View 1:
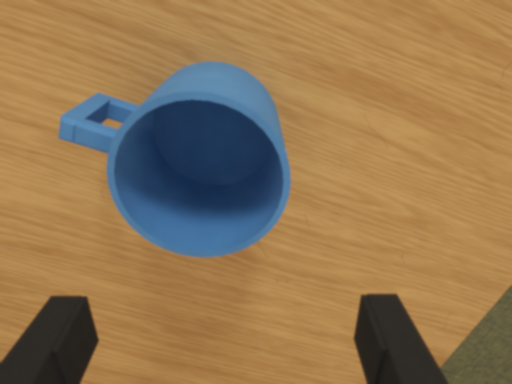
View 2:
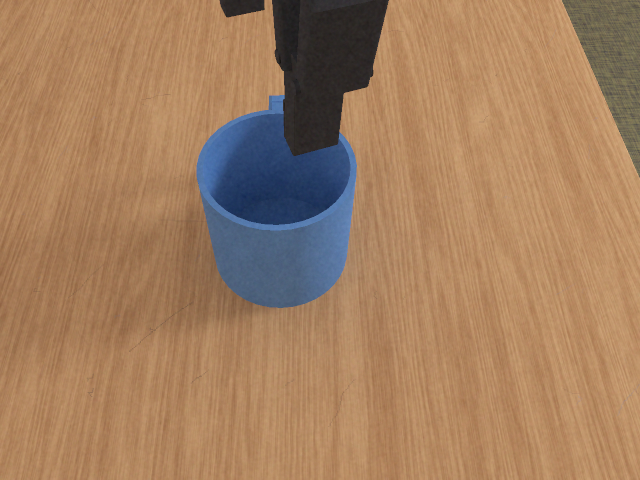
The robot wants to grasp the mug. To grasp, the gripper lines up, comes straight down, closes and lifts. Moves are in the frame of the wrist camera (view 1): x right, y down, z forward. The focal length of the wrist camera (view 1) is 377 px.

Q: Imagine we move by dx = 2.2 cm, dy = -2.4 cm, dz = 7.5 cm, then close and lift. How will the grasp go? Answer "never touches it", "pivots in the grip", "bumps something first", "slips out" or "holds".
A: never touches it

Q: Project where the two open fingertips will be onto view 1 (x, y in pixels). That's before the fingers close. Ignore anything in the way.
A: (203, 218) and (360, 218)

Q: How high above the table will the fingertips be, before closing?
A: 8.6 cm

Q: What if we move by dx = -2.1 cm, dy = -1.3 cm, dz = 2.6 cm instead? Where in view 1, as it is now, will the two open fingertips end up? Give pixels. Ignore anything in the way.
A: (66, 259) and (280, 257)
